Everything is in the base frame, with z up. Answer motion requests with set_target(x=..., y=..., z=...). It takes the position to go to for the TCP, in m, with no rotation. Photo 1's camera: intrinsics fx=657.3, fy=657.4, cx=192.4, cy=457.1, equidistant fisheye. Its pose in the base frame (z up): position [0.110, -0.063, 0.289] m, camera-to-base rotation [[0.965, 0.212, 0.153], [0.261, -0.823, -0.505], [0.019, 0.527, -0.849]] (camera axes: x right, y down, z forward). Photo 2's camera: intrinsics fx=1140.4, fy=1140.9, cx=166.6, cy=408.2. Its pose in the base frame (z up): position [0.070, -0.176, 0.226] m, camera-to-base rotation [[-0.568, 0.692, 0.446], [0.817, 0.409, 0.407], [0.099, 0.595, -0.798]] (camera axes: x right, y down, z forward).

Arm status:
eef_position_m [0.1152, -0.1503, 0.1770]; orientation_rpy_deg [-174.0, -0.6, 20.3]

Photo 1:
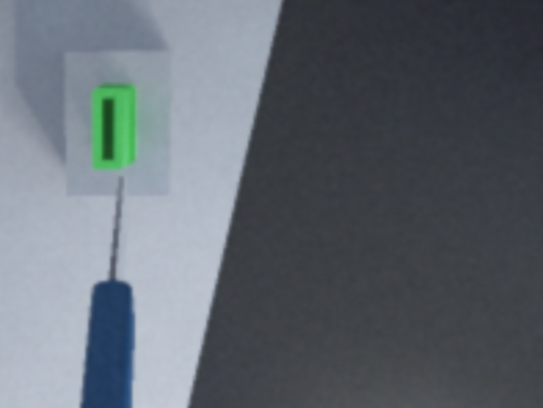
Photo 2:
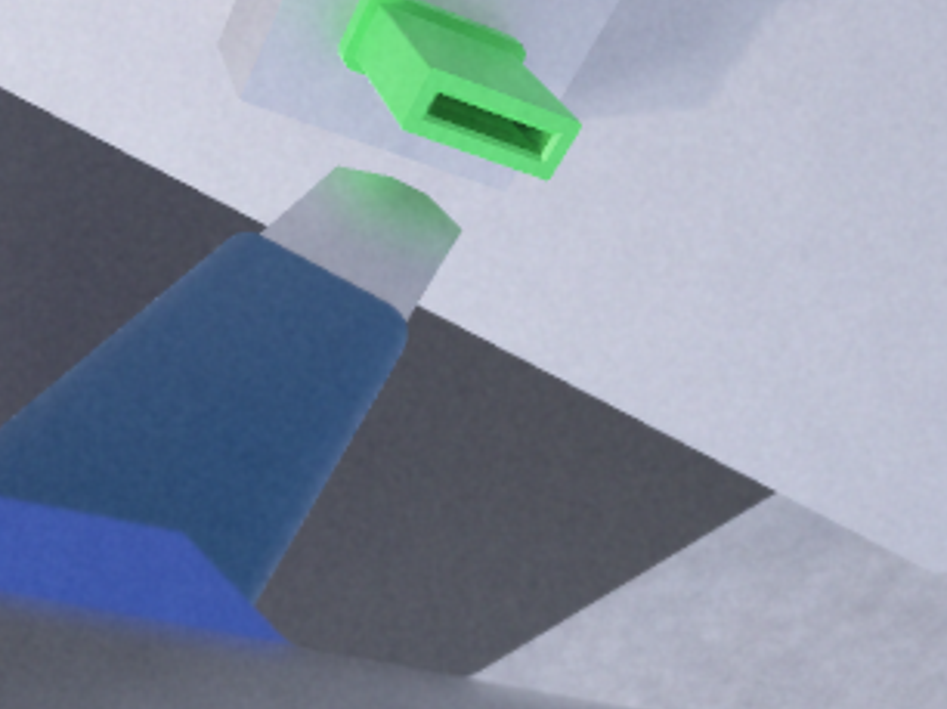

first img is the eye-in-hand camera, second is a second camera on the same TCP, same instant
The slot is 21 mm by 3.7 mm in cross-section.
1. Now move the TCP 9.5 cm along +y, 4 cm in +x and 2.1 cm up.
set_target(x=0.1552, y=-0.0553, z=0.1980)
